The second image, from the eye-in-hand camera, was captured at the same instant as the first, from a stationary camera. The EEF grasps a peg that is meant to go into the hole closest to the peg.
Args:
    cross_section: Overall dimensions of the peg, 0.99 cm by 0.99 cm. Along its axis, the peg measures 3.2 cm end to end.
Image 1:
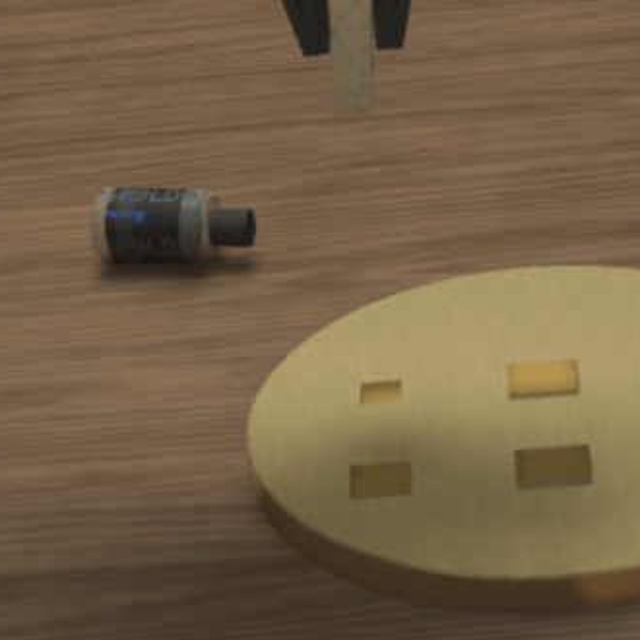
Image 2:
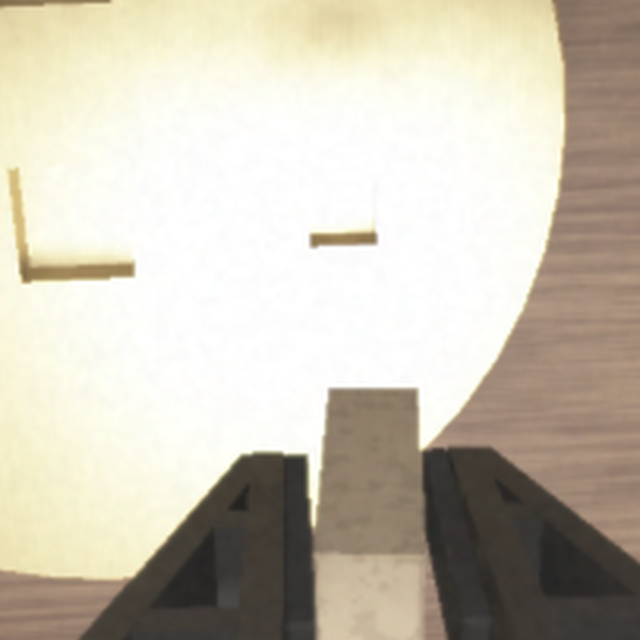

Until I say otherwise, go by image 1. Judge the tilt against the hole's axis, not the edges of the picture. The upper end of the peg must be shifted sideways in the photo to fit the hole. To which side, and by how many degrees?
Left, 5°
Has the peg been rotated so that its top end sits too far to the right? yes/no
yes
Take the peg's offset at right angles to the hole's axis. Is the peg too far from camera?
Yes
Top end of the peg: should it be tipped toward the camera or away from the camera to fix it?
toward
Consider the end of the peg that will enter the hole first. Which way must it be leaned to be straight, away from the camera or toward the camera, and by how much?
Away from the camera, 6°
